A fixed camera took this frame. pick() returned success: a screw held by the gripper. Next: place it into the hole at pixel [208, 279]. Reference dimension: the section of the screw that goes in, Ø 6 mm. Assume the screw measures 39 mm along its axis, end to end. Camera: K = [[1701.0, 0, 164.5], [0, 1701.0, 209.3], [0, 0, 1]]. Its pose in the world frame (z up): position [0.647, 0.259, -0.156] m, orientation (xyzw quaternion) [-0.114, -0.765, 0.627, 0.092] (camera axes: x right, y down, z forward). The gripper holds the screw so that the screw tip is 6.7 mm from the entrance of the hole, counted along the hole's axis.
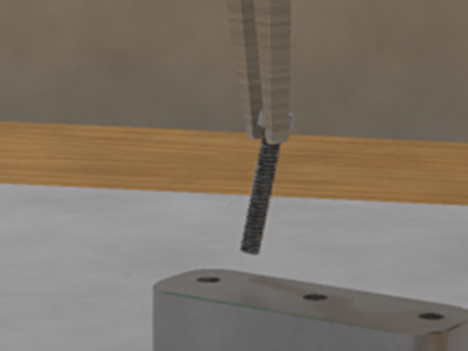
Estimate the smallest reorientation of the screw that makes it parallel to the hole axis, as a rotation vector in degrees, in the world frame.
[4, 10, 0]
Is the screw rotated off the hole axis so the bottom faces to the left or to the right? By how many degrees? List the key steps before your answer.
Bottom at [249, 252]
20 mm back along its center line: [263, 181]
If it were straight, that would be at [249, 179]
The difference has a component of 13.8 px to the right
At about 3.71 px/mm, that's 13.8 / 3.71 = 3.7 mm
Its rear end leans asin(3.7 / 20) = 11° that way, so its bottom points to the left
Answer: 11° left
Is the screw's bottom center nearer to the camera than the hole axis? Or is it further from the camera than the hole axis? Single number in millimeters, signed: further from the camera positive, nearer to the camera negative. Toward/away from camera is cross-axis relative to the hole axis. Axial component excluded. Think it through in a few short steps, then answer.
Bottom at [249, 252], hole at [208, 279]
Gap along the axis ≈ 6.7 mm
Pushed straight in, it lands at [249, 276]
Its miss has a component of 3.8 px further from the camera
Scale that way ≈ 0.87 px/mm
Offset = 3.8 / 0.87 = 4.4 mm
Answer: 4.4
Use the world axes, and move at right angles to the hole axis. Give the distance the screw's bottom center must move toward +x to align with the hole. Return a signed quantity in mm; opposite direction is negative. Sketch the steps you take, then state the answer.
Move to the right ≈ -11.0 mm, along [-0.95, 0.33, 0.00]
Move further from the camera ≈ -4.4 mm, along [-0.33, -0.95, 0.00]
x: -11.0 × -0.95 + -4.4 × -0.33 = 11.9 mm
Answer: 11.9
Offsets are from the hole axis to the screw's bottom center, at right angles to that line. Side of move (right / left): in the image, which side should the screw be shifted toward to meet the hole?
Left
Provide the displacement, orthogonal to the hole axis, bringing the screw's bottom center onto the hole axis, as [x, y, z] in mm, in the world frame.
[11.8, 0.5, 0.0]
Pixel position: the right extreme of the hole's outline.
[220, 279]
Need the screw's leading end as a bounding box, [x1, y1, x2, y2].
[238, 249, 259, 255]
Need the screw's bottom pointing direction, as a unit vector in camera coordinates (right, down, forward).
[-0.18, 0.96, 0.21]
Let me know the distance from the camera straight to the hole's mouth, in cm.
46.1 cm
